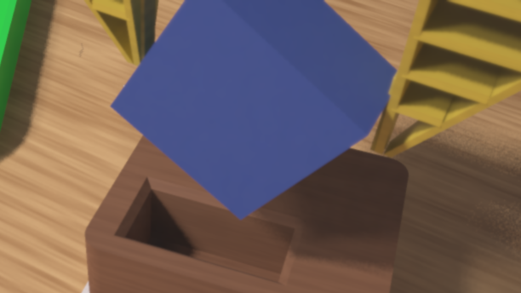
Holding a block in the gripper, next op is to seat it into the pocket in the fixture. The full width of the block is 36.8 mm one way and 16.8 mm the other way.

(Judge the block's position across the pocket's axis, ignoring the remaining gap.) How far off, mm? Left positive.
5.8 mm

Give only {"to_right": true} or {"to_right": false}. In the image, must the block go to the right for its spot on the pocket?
{"to_right": true}

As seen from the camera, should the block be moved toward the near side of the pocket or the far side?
near

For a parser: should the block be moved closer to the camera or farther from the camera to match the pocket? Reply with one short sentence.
It should be moved closer to the camera.

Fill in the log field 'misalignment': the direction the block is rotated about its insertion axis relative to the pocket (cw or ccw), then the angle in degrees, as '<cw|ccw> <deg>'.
cw 9

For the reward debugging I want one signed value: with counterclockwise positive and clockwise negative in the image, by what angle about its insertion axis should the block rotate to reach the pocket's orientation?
9°

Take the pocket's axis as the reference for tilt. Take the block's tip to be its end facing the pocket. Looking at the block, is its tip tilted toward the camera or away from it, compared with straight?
away

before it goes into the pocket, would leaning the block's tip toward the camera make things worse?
no

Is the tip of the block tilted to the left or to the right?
The tip is tilted to the left.

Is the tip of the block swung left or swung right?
It's swung left.

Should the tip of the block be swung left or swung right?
It should be swung right.
